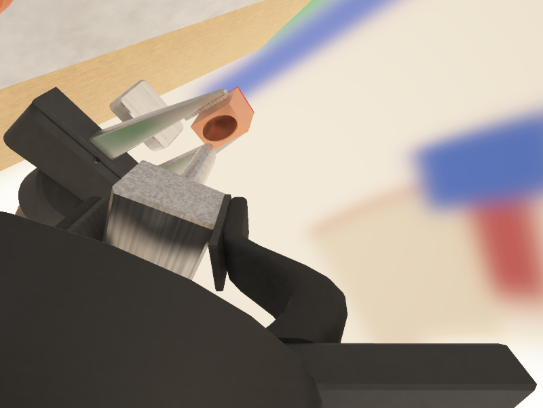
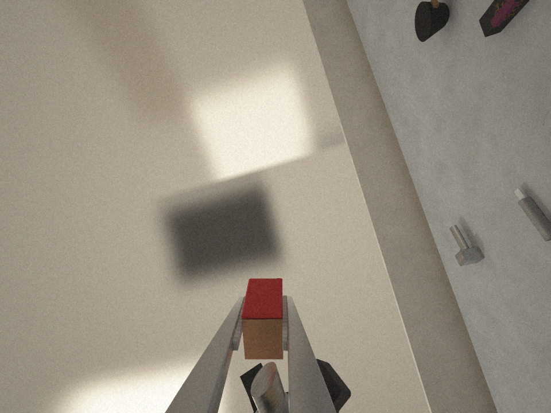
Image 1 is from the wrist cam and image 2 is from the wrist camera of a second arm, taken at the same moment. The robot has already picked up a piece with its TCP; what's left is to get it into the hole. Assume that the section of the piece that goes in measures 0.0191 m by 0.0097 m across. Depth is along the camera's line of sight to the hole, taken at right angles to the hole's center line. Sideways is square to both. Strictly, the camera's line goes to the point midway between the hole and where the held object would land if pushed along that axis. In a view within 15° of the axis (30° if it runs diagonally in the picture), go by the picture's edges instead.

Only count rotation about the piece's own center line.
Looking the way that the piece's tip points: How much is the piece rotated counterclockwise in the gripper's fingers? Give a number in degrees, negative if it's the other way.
-26.1
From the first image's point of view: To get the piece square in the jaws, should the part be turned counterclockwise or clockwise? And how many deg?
26.1 degrees counterclockwise
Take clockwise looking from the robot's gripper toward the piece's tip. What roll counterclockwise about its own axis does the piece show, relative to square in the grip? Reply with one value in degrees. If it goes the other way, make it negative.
-26.1
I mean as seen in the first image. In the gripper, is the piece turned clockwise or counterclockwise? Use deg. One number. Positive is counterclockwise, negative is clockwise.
-26.1
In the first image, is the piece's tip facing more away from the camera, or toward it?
Away
